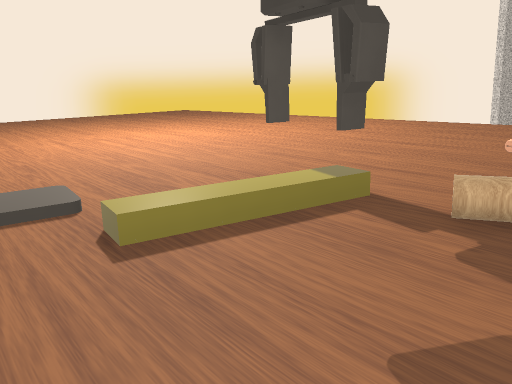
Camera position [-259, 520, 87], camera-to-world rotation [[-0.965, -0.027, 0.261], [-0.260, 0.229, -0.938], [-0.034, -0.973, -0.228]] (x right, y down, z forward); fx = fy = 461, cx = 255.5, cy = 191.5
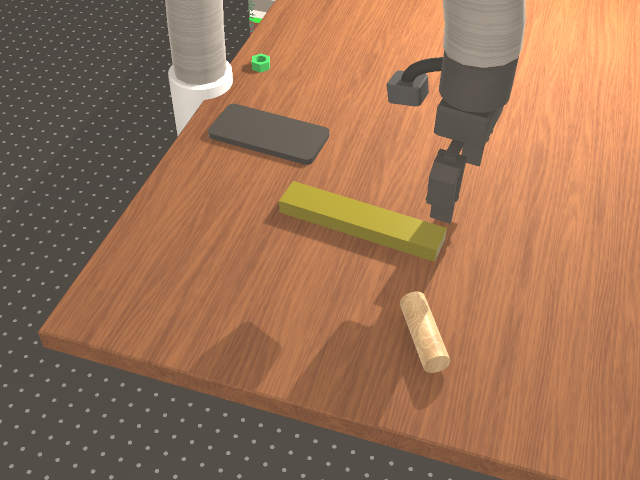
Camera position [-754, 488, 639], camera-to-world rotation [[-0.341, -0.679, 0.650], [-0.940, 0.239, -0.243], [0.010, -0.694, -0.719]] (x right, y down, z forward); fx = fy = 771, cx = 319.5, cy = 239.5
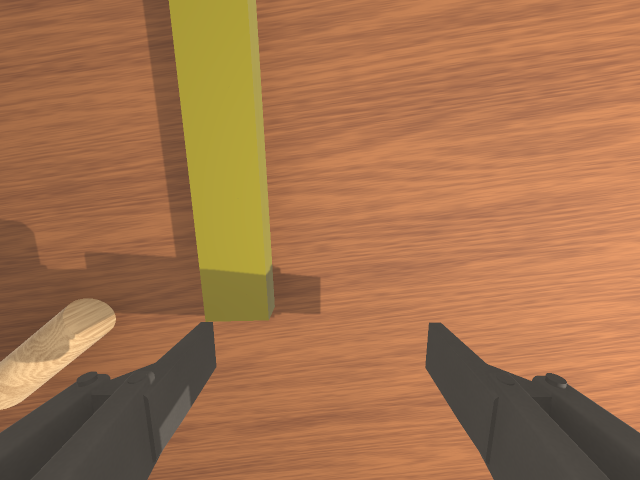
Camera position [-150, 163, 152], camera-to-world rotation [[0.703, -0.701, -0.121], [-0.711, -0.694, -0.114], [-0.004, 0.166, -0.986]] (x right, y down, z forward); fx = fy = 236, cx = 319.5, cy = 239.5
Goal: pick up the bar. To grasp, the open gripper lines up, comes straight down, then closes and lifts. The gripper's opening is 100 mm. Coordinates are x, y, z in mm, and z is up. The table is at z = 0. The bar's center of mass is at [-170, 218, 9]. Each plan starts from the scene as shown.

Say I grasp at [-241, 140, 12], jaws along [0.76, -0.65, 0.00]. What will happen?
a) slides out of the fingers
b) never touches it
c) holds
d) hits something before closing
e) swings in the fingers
c

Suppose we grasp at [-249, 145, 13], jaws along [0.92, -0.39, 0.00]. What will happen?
It slips out as the fingers close.
